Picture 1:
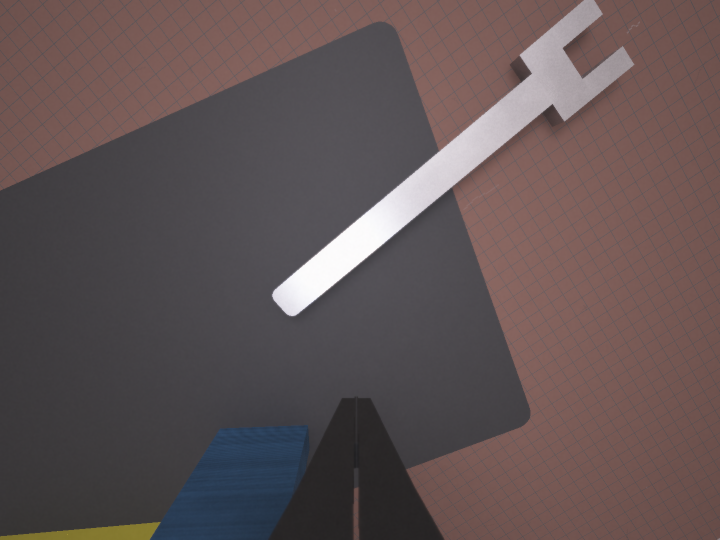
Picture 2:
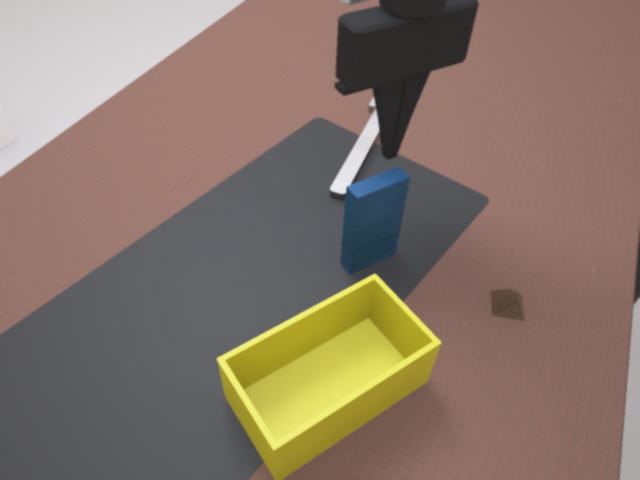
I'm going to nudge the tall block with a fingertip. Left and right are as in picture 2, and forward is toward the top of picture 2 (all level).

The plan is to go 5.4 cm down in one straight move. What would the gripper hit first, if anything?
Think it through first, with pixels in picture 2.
Path of the gripper's tip: [389, 156] to [383, 195]
Height above the table: 6.4 cm to 1.0 cm
Nothing is in the way.
Answer: Nothing
